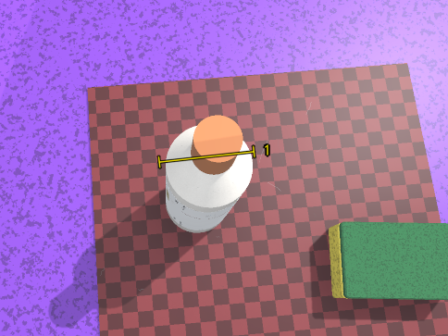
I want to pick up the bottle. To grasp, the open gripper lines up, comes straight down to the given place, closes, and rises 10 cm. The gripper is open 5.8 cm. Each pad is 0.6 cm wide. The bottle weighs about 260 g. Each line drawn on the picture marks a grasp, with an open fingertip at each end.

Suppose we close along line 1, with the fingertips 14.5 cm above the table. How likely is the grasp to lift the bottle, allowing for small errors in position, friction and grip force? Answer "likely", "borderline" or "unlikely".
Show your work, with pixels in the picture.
Open fingertips: (159, 162) and (253, 151)
Way in: clear.
The fingers overlap it by 2.1 cm from their tips.
Width at the pads: 2.8 cm
Once gripped, the pads press on it head-on.
Weight: about 260 g
Center of mass: (203, 183), 0.3 cm horizontally from the middle of where it's gripped
The pads can hold that.
Answer: likely
